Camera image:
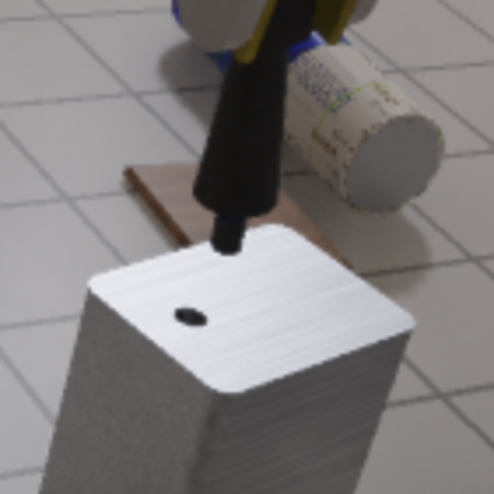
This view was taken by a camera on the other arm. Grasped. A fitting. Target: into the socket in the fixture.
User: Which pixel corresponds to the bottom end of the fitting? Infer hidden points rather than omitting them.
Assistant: [225, 247]
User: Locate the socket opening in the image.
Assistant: [190, 317]
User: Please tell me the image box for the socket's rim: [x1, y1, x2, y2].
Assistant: [172, 306, 208, 327]
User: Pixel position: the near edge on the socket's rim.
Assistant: [187, 326]
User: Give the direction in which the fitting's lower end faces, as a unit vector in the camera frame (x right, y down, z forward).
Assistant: [-0.07, 0.80, 0.59]
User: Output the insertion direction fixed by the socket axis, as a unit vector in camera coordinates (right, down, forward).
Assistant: [-0.16, 0.82, 0.55]
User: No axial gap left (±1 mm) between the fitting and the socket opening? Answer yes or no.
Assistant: no
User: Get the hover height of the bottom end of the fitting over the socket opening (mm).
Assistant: 11.4 mm
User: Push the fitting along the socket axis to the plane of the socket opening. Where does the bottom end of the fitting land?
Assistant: [204, 323]
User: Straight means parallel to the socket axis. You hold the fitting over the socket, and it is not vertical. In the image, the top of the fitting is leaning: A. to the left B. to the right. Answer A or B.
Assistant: A
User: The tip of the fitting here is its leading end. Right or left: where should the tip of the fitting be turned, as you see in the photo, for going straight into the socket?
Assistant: left
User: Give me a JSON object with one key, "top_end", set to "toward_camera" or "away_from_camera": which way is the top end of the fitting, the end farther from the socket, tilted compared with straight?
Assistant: {"top_end": "toward_camera"}
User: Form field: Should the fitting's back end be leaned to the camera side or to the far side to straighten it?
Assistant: The back end should be leaned 3.7° to the far side.
